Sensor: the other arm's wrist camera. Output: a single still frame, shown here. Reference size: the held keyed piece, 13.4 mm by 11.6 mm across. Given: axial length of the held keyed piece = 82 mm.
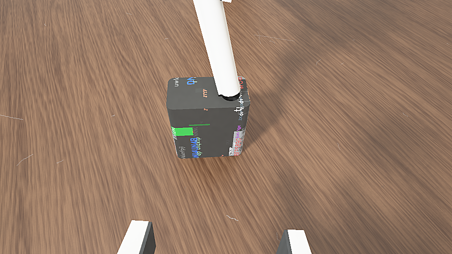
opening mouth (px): (230, 94)
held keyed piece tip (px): (231, 91)
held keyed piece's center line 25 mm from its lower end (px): (222, 53)
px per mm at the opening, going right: 1.6
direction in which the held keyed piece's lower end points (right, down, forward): [0.21, 0.75, 0.63]
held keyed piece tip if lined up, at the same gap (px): (230, 90)
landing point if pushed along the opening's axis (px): (230, 95)
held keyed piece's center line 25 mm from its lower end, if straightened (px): (233, 58)

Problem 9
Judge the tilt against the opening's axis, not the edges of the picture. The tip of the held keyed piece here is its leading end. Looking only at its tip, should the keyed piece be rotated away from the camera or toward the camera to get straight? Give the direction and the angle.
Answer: Away from the camera, 11°

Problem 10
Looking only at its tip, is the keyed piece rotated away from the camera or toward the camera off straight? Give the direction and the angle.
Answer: Toward the camera, 11°

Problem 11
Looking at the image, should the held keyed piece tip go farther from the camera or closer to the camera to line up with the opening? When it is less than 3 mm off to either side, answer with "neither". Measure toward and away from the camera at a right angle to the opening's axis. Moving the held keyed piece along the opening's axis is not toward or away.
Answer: neither

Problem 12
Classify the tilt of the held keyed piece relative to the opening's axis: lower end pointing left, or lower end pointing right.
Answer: right

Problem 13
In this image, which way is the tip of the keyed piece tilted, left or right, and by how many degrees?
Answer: Right, 15 degrees

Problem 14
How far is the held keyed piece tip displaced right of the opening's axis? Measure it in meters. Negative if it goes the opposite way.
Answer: 0.0001
